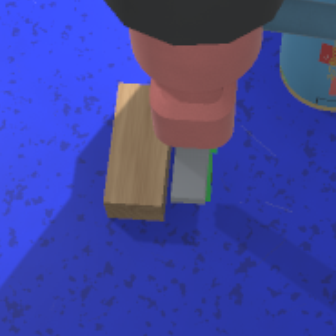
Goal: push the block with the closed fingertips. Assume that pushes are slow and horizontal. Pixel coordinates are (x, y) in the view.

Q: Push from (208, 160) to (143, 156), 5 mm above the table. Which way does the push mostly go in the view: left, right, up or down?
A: left

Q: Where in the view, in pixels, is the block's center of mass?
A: (141, 151)

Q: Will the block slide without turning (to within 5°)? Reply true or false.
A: true
